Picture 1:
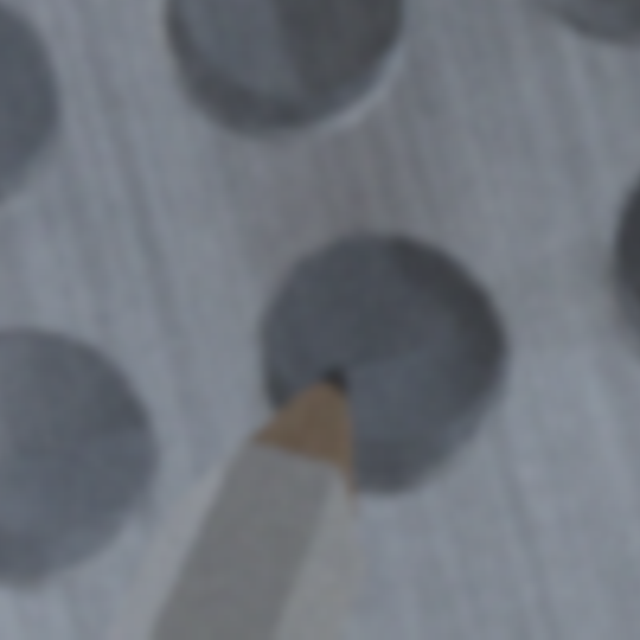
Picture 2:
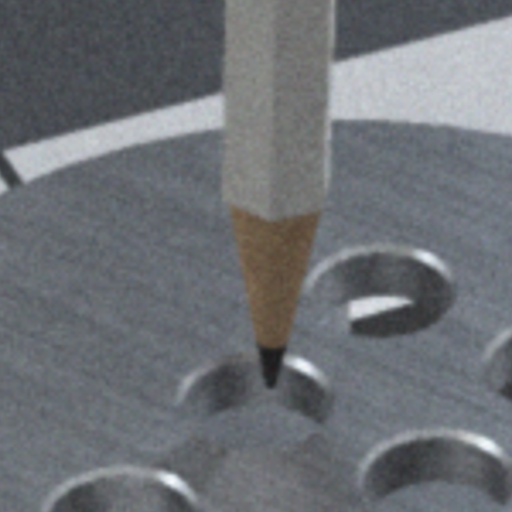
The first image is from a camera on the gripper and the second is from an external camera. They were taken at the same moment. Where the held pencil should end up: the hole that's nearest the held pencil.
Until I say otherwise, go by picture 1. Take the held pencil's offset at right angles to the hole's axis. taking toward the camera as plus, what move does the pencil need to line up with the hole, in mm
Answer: +0.9 mm
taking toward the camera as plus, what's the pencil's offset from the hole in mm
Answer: -0.9 mm
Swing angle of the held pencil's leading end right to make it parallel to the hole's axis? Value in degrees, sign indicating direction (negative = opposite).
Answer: -4
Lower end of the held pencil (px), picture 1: (337, 375)
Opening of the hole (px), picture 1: (379, 363)
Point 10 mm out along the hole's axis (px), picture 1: (359, 453)
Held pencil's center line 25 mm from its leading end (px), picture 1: (238, 610)
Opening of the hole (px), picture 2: (255, 400)
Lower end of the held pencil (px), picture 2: (270, 385)
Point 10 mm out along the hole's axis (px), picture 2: (249, 296)
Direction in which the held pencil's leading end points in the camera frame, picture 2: [-0.09, 0.73, 0.68]
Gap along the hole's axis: 0.2 mm
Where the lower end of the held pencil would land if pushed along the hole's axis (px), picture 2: (270, 387)
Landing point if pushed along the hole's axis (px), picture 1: (338, 373)
